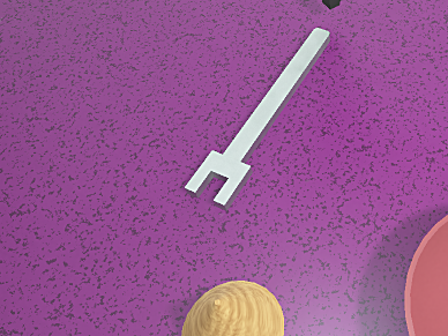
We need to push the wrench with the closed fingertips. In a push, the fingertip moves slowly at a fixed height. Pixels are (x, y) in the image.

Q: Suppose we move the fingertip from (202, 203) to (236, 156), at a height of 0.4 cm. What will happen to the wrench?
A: It slides along with almost no turn.

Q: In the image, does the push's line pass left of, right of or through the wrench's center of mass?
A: Through it

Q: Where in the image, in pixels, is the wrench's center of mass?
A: (265, 114)

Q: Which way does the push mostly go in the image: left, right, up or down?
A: up
